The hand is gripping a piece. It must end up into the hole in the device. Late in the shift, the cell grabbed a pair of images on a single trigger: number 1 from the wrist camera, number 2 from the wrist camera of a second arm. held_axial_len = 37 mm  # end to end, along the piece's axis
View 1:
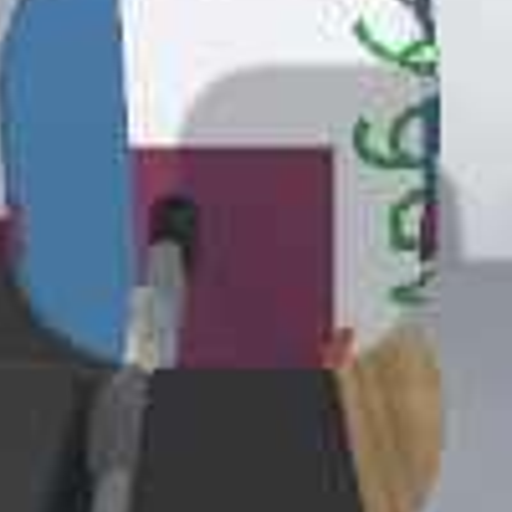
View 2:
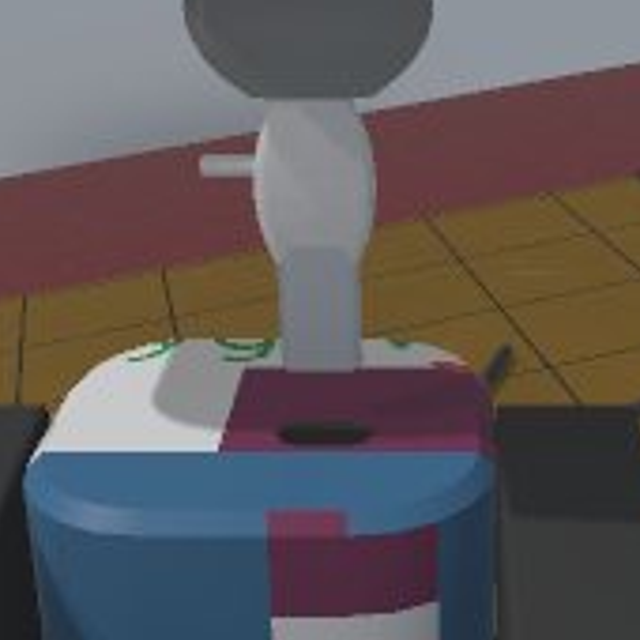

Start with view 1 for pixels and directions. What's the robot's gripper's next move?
It's lined up and straight, so push it straight in.
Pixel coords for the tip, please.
[167, 275]
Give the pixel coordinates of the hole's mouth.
[174, 236]
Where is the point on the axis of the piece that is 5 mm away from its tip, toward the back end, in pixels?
[160, 320]
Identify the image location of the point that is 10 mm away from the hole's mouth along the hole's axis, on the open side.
[160, 324]
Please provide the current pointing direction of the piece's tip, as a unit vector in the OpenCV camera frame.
[0.00, -0.48, 0.88]
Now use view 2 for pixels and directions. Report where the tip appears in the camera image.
[322, 365]
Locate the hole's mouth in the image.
[325, 433]
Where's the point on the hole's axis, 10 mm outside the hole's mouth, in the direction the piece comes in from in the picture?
[319, 278]
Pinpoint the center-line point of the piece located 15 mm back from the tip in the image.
[312, 116]
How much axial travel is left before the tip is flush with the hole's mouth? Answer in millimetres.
5 mm
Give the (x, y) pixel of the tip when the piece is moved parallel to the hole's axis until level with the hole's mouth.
[324, 433]
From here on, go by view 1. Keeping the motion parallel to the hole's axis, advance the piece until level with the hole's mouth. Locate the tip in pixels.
[174, 236]
